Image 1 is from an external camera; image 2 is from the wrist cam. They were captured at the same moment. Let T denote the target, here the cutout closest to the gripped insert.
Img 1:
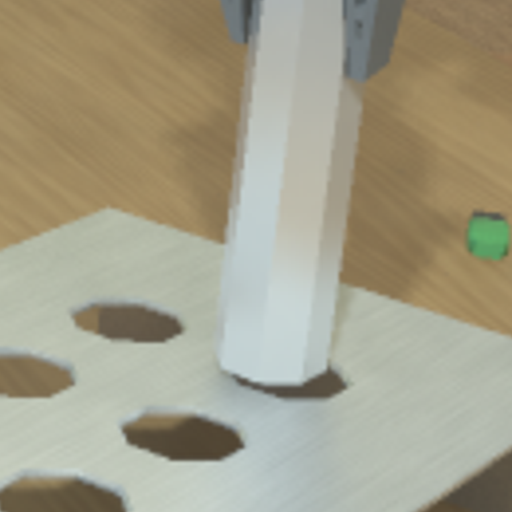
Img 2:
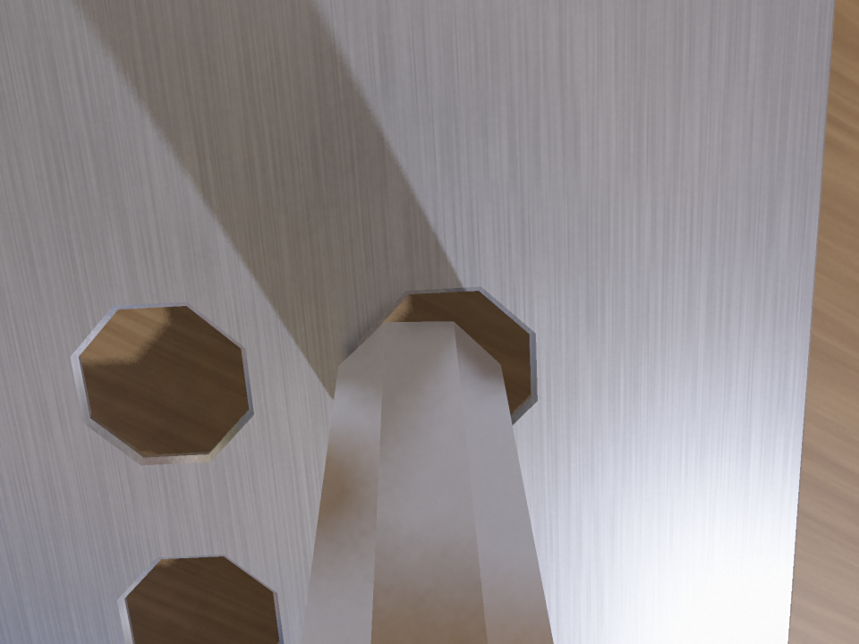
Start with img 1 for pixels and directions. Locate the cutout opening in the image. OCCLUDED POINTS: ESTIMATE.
(290,374)
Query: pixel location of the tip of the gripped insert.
(269,361)
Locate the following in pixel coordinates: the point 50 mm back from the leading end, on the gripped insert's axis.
(292,173)
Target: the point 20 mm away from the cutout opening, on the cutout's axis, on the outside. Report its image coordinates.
(299,299)
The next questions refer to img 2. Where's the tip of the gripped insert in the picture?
(419,393)
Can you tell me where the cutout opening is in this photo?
(448,372)
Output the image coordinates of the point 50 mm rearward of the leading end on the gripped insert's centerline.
(424,583)
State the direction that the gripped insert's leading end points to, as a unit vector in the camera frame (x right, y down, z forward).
[-0.02, -0.40, 0.92]
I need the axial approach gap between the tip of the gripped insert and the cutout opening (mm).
2.7 mm
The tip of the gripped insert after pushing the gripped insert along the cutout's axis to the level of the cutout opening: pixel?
(420,386)
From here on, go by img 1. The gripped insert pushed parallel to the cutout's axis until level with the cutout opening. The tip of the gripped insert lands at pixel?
(268,371)
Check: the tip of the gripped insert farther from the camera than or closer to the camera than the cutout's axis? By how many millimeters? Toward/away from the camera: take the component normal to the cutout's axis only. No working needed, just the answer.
Farther, 0.2 mm
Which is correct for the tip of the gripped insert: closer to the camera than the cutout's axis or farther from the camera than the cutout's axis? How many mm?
Farther, 0.2 mm
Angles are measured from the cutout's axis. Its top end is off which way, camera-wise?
Toward the camera.
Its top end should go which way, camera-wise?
Away from the camera.
